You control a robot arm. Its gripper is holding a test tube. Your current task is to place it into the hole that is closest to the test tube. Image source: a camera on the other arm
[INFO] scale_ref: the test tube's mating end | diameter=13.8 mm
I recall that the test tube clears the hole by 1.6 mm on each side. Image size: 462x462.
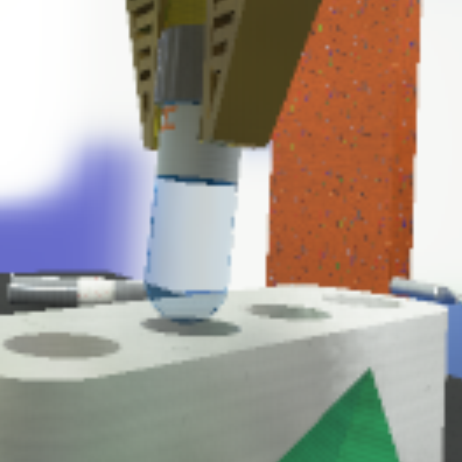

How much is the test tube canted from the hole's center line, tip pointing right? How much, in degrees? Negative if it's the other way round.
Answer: -3

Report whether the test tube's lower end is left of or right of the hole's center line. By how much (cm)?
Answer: Left, 0.1 cm

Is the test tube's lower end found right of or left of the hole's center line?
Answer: Left

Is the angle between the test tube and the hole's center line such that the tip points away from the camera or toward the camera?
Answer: Toward

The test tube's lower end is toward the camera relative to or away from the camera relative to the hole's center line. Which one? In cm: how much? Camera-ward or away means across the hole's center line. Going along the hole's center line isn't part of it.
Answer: Hard to tell from this view: somewhere between 1.0 cm toward and 0.4 cm away. I'd look again from closer, or from another side.
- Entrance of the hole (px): (190, 326)
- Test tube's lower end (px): (182, 322)
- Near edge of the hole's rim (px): (190, 336)
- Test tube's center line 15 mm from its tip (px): (191, 231)
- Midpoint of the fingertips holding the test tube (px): (201, 148)
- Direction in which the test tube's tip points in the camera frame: [-0.11, 0.99, -0.11]
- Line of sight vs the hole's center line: 80 degrees
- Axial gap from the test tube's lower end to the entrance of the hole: 0.1 cm
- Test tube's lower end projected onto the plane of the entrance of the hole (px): (182, 328)
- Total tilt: 6 degrees
